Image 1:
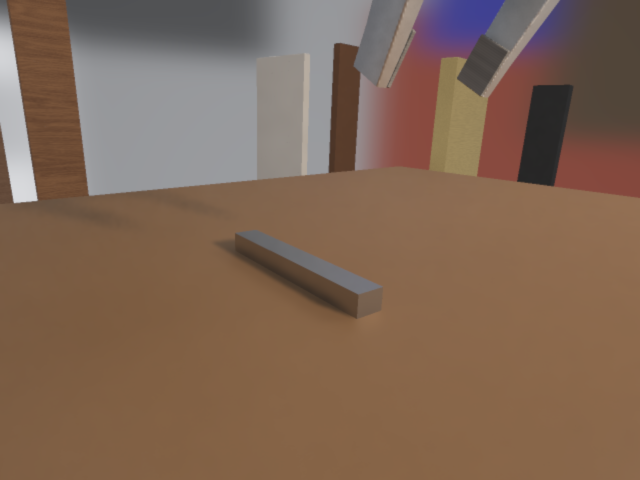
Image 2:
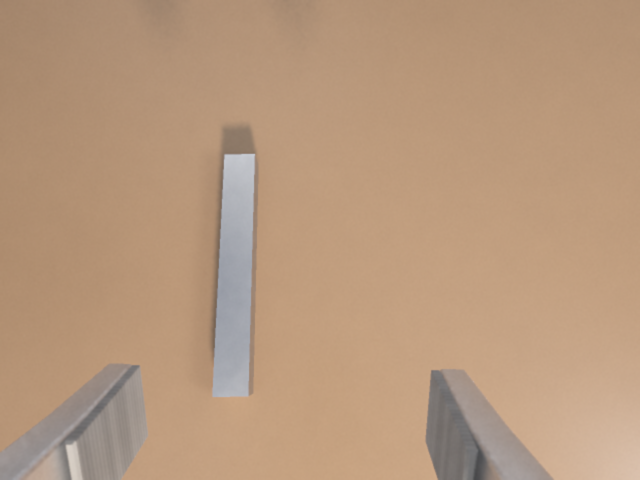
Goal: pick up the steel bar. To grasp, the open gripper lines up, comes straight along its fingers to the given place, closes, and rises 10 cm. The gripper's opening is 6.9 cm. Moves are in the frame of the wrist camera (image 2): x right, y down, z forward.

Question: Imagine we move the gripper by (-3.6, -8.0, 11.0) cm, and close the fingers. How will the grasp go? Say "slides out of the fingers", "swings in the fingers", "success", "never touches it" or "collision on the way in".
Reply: never touches it

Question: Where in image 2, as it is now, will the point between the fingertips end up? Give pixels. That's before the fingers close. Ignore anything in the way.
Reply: (235, 163)

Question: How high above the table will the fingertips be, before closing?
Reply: 3.4 cm

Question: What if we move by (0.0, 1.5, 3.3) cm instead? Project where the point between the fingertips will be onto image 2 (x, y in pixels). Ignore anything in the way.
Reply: (294, 407)

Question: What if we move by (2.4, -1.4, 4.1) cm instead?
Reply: (363, 312)

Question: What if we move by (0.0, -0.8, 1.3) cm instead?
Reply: (289, 355)

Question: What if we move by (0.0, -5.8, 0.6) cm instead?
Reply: (287, 170)

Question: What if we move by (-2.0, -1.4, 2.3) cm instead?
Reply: (224, 324)

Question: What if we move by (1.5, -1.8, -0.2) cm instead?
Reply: (348, 330)

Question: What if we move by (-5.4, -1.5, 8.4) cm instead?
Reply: (183, 293)

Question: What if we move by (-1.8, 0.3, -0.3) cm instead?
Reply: (205, 420)
